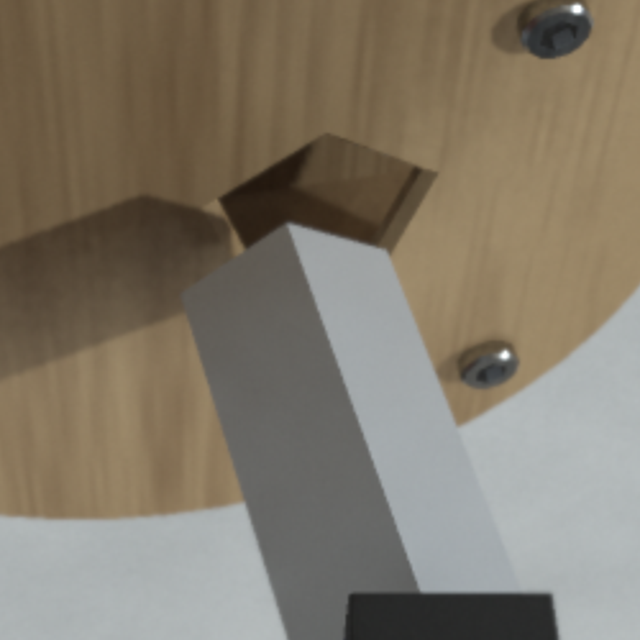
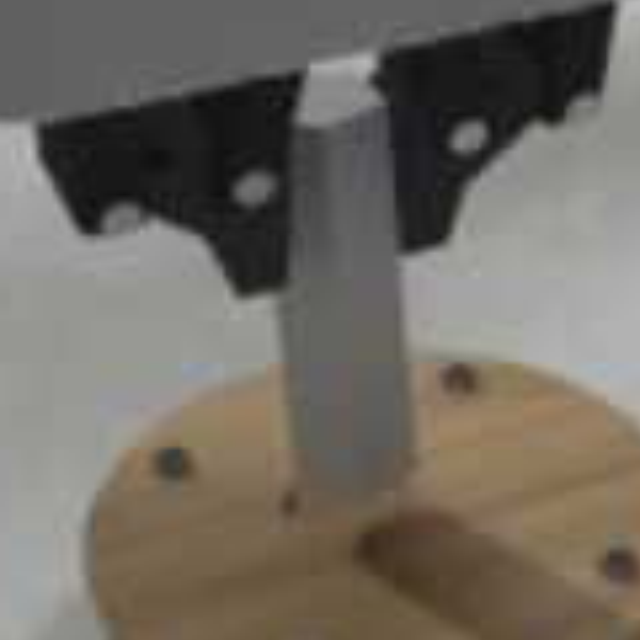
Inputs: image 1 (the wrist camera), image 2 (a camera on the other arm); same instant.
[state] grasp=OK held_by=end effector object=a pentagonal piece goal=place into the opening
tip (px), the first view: (283, 292)
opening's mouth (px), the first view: (320, 214)
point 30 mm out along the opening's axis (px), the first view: (418, 556)
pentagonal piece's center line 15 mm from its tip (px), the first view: (342, 460)
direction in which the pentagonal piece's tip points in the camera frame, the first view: [-0.30, -0.75, 0.59]
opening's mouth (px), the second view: (348, 491)
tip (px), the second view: (355, 467)
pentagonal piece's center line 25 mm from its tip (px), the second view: (338, 300)
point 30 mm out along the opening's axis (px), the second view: (335, 301)
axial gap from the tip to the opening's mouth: 7.0 mm
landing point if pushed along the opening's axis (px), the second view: (358, 510)
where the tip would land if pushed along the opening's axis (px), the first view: (264, 219)
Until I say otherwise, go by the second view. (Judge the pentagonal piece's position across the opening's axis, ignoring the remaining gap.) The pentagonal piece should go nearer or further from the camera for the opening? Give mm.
Further, 4.2 mm.
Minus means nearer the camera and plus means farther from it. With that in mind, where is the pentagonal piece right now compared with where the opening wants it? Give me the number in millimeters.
-4.2 mm
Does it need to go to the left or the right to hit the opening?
left
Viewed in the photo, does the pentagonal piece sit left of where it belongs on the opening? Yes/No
No
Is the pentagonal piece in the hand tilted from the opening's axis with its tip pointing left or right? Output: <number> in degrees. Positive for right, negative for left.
+2
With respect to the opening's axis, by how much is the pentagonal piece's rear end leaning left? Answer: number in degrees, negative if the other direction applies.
+2
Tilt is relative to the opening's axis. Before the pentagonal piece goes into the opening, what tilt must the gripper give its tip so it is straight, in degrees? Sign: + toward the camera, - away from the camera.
-3°
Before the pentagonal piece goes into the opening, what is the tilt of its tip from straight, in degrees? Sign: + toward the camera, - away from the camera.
+3°
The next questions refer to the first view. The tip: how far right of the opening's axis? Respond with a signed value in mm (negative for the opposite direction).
-4.2
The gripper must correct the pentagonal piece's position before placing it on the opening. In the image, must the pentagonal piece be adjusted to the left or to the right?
To the right
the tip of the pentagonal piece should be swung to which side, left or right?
right
